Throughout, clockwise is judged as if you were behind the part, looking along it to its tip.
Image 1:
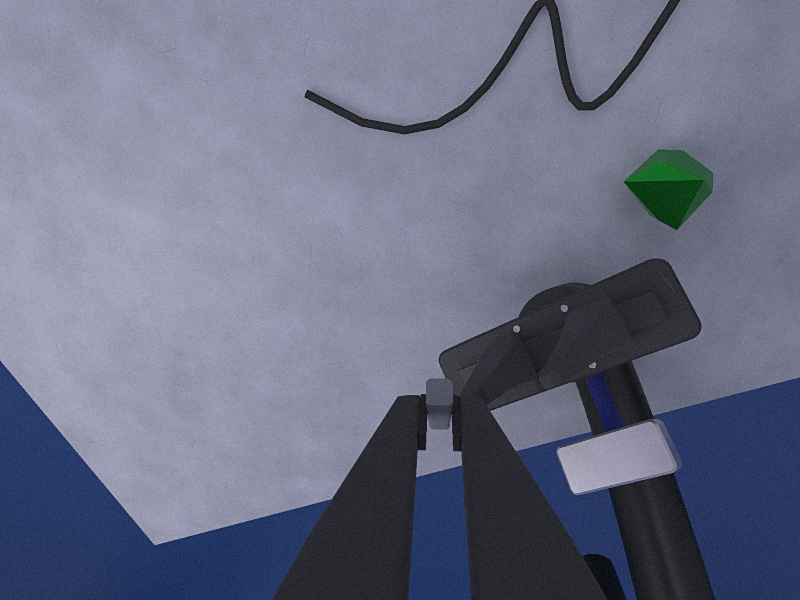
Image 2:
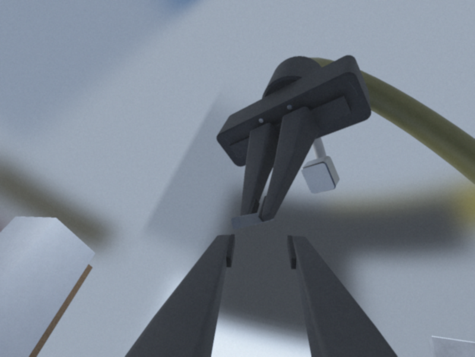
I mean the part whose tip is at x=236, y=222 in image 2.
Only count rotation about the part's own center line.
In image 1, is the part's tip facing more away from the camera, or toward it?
away
